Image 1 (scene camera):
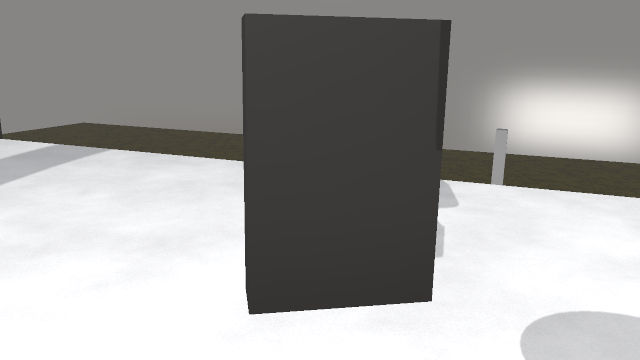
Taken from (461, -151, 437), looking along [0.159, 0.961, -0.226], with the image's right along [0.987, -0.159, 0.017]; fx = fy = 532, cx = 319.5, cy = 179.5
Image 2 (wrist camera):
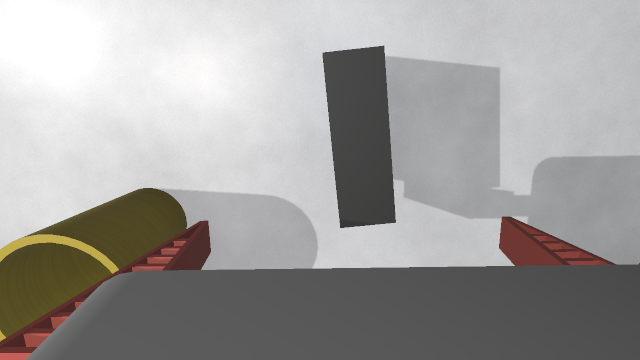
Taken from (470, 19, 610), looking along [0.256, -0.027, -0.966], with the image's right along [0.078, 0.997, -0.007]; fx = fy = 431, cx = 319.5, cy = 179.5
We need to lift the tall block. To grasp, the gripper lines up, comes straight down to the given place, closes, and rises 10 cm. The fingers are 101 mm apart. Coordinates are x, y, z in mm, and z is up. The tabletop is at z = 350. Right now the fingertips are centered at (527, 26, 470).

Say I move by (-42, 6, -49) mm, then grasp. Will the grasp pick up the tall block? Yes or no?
Yes

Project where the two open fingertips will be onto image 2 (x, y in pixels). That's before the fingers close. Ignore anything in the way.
(238, 102) and (472, 98)

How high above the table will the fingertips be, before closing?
70 mm

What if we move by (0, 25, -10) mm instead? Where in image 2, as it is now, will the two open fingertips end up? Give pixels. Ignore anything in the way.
(283, 220) and (557, 217)

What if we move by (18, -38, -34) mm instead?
(148, 249) and (379, 246)

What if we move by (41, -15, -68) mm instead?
(226, 260) and (418, 258)

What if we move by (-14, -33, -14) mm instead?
(127, 194) and (397, 190)

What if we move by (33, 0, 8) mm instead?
(217, 331) and (506, 328)

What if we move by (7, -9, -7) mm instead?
(192, 247) and (466, 243)

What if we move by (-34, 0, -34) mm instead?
(219, 124) and (469, 120)
